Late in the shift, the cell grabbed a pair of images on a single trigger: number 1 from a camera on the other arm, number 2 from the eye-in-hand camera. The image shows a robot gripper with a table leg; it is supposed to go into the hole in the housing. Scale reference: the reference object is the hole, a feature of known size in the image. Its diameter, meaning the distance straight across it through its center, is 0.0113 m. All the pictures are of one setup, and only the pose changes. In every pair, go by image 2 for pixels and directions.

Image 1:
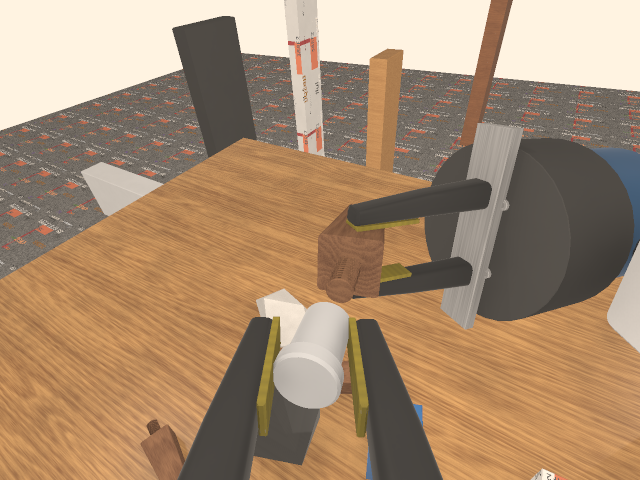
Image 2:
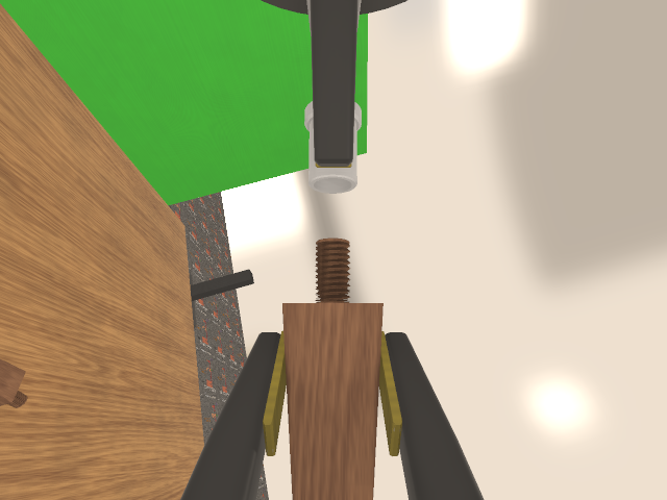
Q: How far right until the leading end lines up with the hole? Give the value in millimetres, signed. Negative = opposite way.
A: 0.0

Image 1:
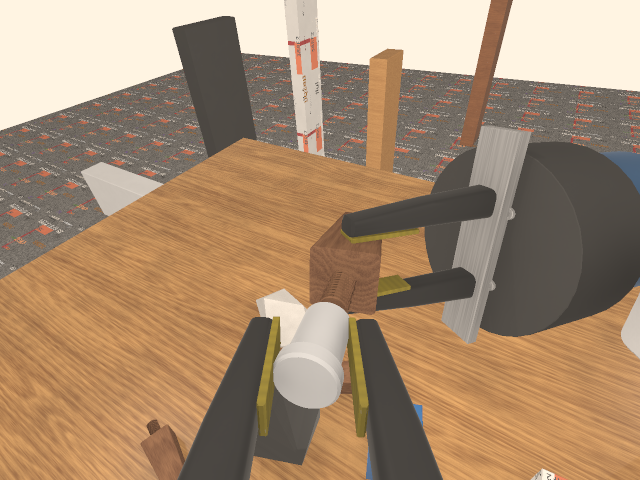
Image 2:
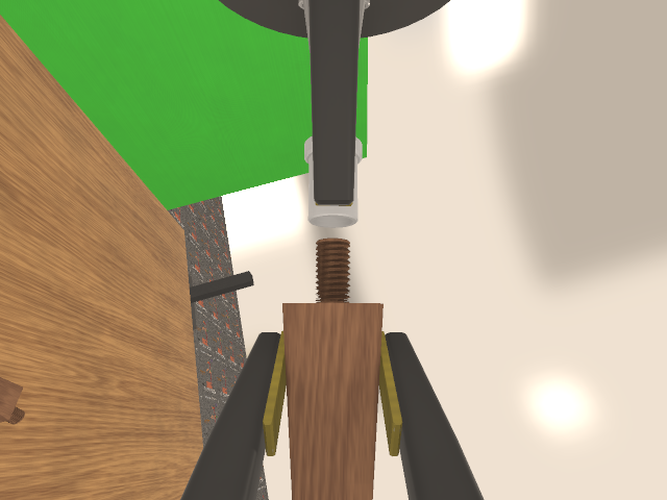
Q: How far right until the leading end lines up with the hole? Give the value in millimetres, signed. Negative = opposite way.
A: 0.0

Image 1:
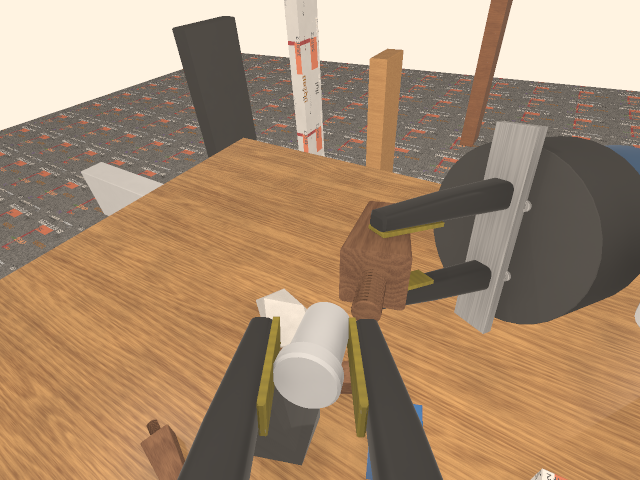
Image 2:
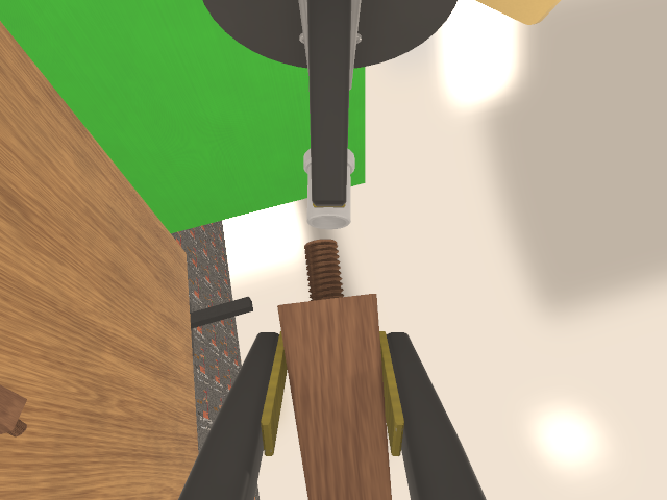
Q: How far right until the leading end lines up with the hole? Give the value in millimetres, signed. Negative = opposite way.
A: 2.5
